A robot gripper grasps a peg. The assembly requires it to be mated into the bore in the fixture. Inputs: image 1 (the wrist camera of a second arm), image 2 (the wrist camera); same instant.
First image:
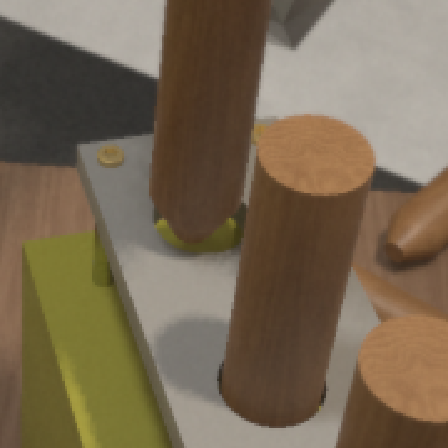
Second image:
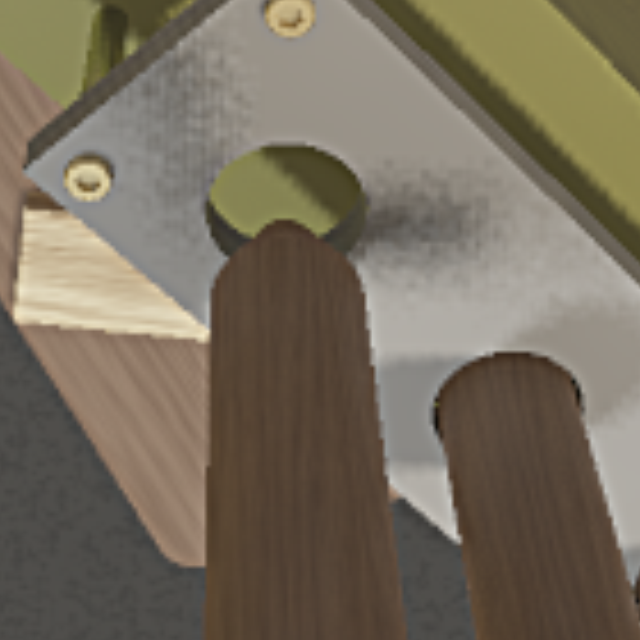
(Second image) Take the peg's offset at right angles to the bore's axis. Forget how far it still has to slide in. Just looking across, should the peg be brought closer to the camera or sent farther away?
closer
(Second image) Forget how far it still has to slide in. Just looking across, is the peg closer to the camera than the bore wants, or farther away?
farther away
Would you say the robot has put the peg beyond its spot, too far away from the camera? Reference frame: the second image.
Yes
